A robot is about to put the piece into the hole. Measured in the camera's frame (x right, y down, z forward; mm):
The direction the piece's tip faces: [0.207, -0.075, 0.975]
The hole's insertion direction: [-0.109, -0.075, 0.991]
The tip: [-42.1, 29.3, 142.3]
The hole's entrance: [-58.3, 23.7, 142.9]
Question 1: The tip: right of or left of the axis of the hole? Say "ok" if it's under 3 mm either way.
Right
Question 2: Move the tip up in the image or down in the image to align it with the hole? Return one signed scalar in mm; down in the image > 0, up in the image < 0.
-5.6
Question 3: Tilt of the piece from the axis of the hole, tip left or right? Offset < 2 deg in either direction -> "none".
Right
